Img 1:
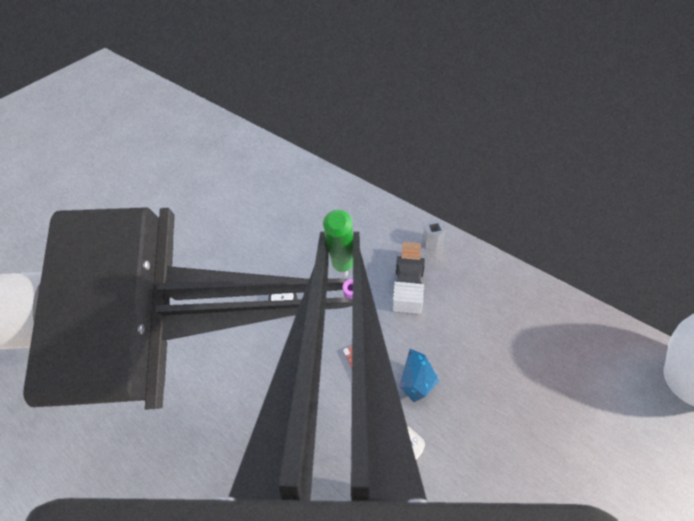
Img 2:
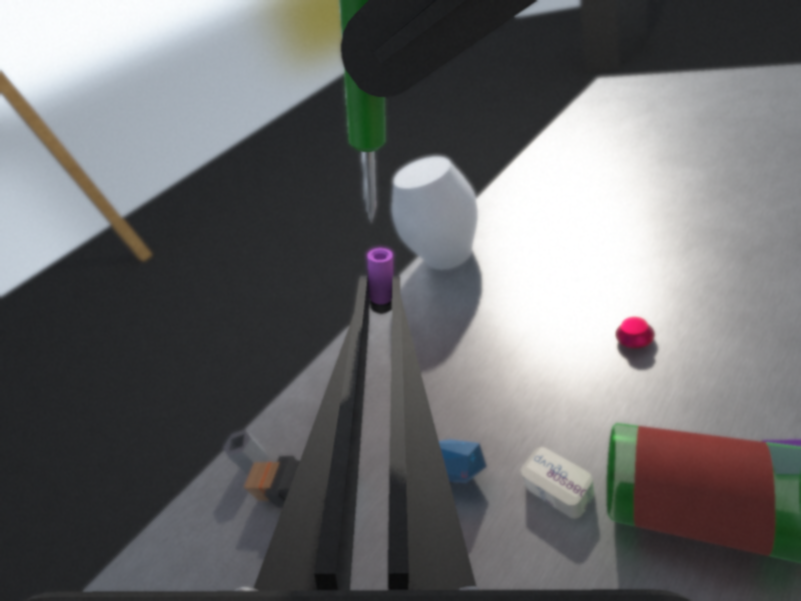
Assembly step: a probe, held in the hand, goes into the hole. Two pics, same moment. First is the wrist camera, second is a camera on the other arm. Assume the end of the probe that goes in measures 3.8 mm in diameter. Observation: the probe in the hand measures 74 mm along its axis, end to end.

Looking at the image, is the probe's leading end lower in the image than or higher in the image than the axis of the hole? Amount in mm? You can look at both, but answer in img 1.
higher, 2.3 mm
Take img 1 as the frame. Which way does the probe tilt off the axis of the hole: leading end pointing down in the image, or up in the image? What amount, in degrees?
0°
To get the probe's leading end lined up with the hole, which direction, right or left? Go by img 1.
right
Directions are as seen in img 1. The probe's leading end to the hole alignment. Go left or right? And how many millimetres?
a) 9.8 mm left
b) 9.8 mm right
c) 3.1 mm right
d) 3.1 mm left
c
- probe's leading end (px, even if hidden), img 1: (344, 276)
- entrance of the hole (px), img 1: (350, 287)
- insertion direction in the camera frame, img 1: [0.02, 0.30, 0.96]
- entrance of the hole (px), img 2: (380, 254)
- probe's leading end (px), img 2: (371, 222)
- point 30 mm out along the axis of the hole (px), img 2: (377, 171)
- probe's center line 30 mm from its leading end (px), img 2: (366, 127)
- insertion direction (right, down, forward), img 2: [0.00, 0.78, 0.63]
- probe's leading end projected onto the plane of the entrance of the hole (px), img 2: (372, 259)
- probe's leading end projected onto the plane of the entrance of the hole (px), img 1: (345, 283)
